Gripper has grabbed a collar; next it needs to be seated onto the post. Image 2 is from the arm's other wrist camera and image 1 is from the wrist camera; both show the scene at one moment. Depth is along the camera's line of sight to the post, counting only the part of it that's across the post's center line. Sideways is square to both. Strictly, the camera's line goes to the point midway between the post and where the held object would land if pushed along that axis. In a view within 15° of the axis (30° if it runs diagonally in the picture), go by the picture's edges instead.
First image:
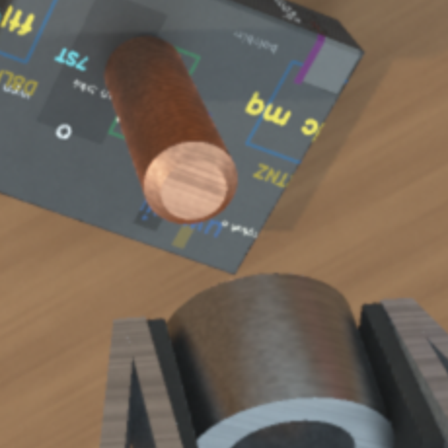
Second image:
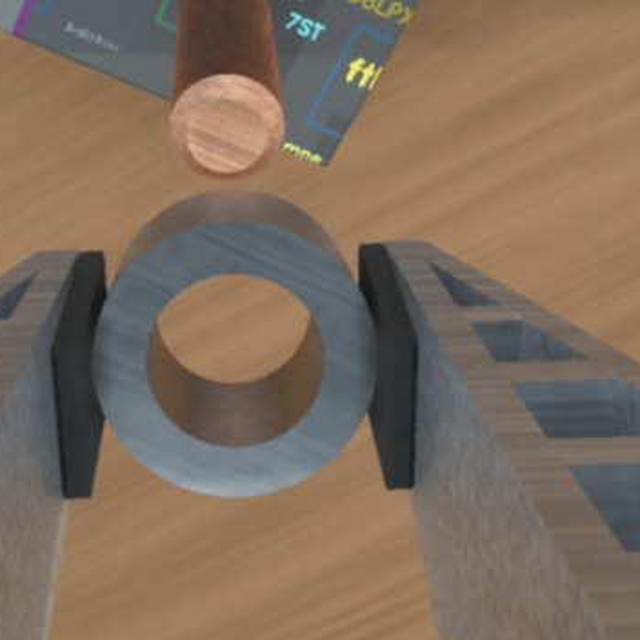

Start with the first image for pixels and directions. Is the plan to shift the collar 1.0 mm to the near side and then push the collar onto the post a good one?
Not yet. That move goes the wrong way. Tilt the collar's rear end 7° right and 17° to the near side, pivoting on its leading end. Shift the collar 1.0 mm to the far side. Then guide it straight on.
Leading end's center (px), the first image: (255,331)
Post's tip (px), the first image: (193,190)
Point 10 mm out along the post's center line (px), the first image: (209,229)
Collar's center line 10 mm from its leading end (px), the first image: (276,409)
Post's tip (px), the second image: (227,136)
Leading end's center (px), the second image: (232,309)
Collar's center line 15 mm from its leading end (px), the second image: (235,360)
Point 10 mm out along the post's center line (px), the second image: (228,176)
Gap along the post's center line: 33.4 mm
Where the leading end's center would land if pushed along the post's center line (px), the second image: (228,144)
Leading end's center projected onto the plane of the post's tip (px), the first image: (193,184)
